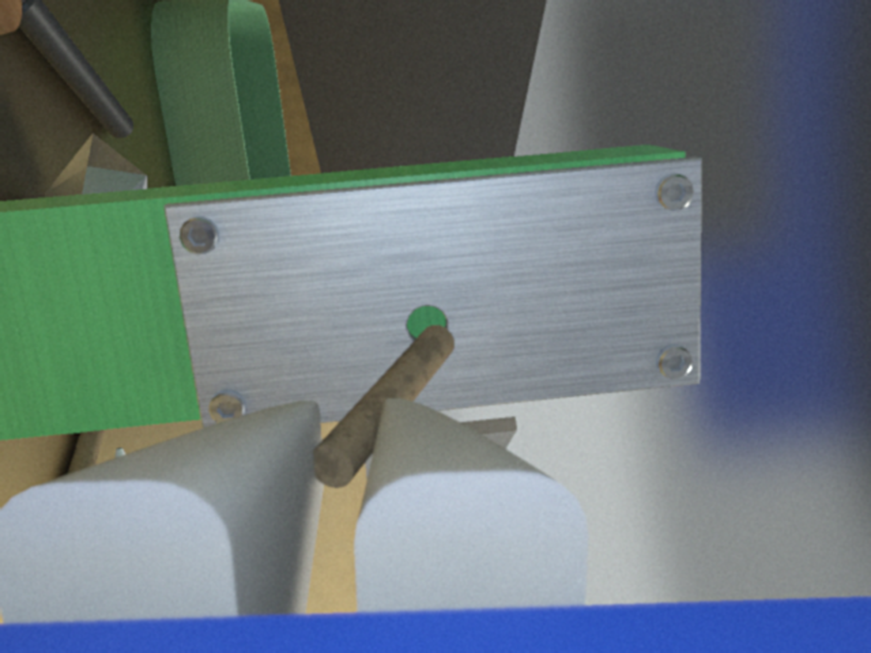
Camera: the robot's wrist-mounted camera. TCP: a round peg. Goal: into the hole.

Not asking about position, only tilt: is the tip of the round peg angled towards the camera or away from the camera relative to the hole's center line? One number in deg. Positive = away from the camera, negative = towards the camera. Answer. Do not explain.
-1

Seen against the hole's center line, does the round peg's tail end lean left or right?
Left

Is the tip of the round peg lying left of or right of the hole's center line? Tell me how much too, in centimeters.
0.11 cm right

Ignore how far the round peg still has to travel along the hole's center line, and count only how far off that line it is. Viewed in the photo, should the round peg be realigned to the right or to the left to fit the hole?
Left

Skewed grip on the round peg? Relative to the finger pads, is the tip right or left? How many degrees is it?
21° right
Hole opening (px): x=427, y=325
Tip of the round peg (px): x=437, y=341
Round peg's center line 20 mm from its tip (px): x=394, y=392
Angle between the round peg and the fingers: 21°
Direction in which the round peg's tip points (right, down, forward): [0.32, -0.36, 0.88]
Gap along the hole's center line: 1.17 cm
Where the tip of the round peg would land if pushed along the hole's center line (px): x=432, y=322
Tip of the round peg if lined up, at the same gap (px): x=431, y=344
